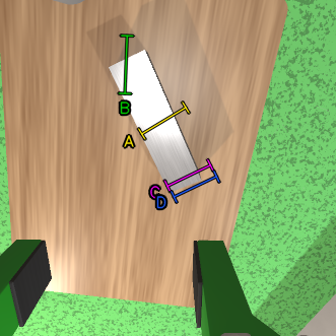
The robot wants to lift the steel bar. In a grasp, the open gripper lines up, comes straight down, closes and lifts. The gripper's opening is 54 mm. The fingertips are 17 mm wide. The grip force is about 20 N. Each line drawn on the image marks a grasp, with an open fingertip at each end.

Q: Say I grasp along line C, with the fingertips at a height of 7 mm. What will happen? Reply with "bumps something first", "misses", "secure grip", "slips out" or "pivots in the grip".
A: pivots in the grip
